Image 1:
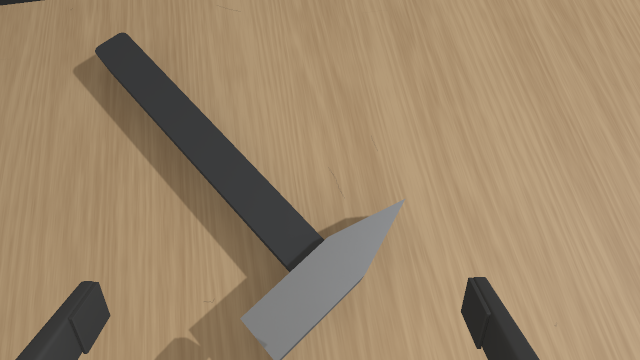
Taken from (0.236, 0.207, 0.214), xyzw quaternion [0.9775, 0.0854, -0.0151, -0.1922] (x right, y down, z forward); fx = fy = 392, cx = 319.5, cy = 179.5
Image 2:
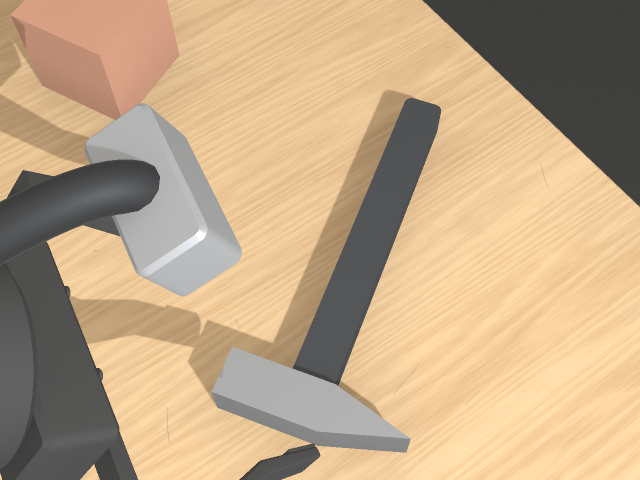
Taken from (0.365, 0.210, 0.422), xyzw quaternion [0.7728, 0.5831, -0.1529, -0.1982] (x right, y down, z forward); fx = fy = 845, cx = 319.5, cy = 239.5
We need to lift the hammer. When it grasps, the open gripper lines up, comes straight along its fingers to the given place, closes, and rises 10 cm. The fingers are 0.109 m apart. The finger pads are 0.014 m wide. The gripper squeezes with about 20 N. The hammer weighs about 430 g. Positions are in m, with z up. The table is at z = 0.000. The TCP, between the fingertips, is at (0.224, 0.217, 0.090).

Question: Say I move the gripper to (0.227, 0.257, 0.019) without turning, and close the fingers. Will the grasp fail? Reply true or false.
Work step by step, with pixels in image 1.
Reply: Open fingertips: (212, 233) and (425, 230)
Their height above the table: 0.019 m
Way in: clear.
The fingers overlap it by 0.019 m from their tips.
They meet a corner or a slope.
That's too steep for friction to hold.
Answer: true

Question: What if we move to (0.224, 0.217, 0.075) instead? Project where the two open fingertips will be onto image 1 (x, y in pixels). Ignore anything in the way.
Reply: (127, 303) and (448, 299)

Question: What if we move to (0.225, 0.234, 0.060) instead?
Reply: (163, 260) and (440, 257)
